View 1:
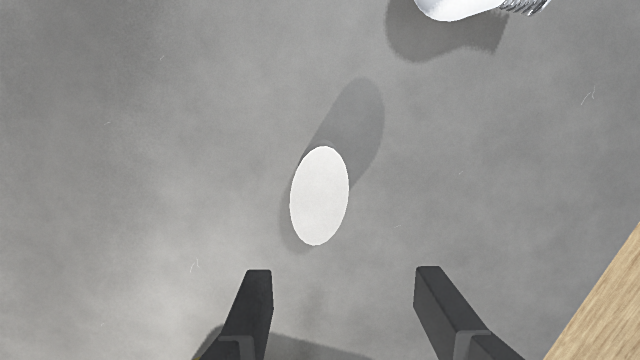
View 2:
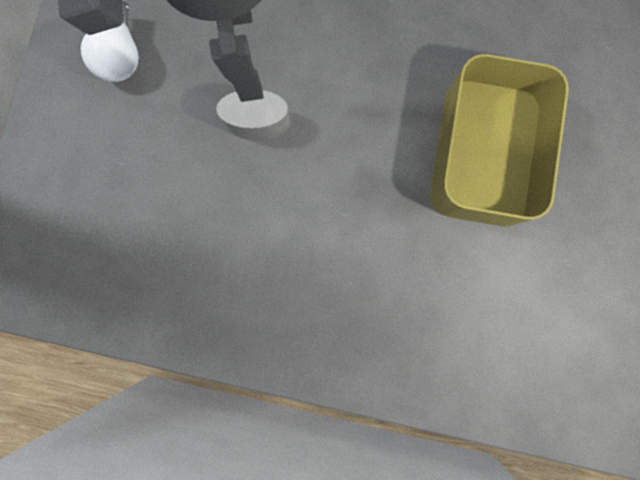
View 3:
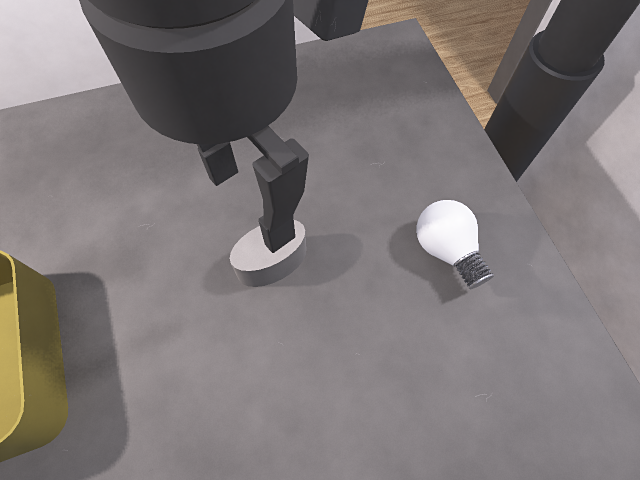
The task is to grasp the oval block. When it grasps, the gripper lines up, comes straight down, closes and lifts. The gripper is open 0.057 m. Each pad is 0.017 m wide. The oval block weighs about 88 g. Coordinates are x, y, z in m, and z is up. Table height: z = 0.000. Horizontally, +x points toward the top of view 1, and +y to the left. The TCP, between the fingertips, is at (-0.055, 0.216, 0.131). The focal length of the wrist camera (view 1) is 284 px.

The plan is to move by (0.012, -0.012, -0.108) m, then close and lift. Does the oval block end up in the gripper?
No.

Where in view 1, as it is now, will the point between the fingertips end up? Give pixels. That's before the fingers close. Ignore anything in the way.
(346, 186)

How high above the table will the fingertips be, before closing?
0.023 m

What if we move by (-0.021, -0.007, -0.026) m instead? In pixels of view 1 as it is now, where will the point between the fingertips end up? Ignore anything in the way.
(351, 292)

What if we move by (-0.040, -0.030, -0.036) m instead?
(389, 309)

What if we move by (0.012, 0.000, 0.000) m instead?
(344, 261)

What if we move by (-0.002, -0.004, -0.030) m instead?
(345, 256)

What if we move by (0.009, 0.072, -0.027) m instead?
(190, 238)

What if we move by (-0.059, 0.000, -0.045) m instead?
(334, 327)

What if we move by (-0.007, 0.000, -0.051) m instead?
(335, 244)

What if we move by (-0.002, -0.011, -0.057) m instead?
(353, 232)
